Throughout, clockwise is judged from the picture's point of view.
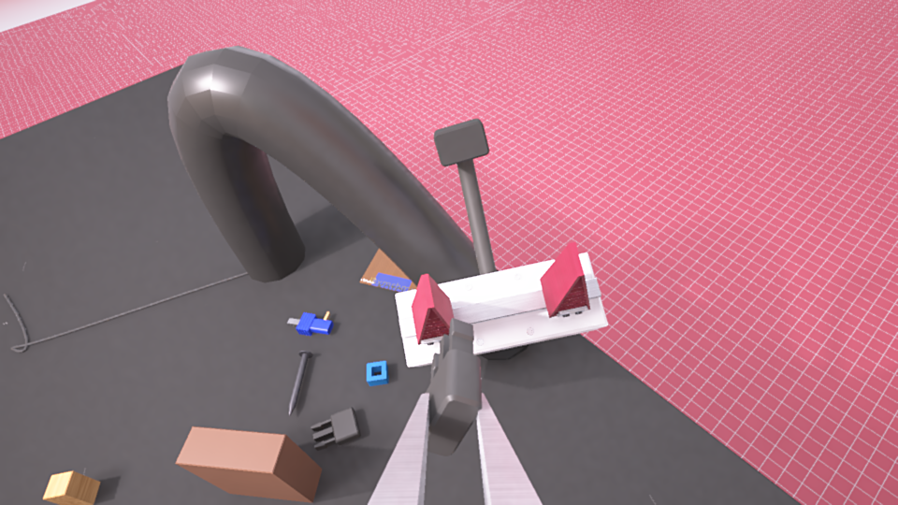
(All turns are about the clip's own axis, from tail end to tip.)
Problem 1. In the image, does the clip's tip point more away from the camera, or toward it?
away
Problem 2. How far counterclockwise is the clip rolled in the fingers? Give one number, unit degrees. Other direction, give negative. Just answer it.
-23
